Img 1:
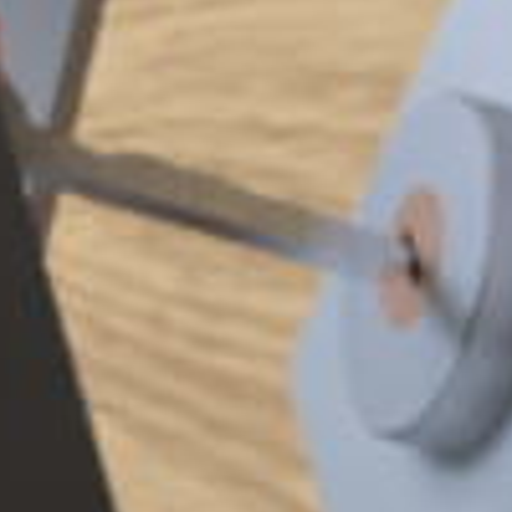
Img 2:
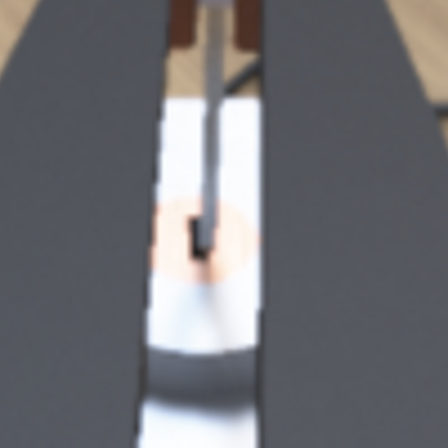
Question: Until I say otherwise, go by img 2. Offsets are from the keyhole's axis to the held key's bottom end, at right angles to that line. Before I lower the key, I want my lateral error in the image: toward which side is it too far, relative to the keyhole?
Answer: The right.
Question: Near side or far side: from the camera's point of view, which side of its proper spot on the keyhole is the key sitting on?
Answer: Near side
